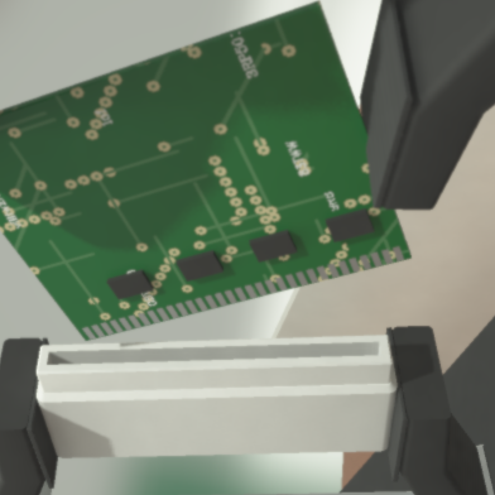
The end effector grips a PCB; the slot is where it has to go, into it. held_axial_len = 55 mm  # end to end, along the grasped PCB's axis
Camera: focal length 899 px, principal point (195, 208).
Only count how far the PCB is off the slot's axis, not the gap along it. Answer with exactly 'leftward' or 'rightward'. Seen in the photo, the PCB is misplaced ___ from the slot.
rightward

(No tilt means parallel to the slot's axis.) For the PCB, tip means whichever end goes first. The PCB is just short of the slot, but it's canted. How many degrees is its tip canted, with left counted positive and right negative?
-18°

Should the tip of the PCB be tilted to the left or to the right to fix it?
The tip should be tilted to the left.

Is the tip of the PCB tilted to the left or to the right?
The tip is tilted to the right.

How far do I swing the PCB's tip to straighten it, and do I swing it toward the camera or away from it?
3°, away from the camera

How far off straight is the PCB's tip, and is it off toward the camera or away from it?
3°, toward the camera
